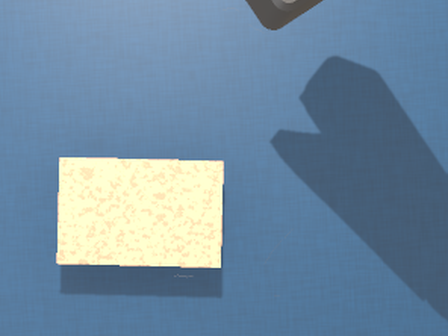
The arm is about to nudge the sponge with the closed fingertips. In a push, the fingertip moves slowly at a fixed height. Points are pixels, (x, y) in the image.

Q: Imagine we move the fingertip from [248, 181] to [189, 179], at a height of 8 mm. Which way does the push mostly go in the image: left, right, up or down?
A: left

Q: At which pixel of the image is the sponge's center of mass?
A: [140, 211]

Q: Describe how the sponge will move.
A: It slides, and turns counterclockwise by about 10° (seen from above).
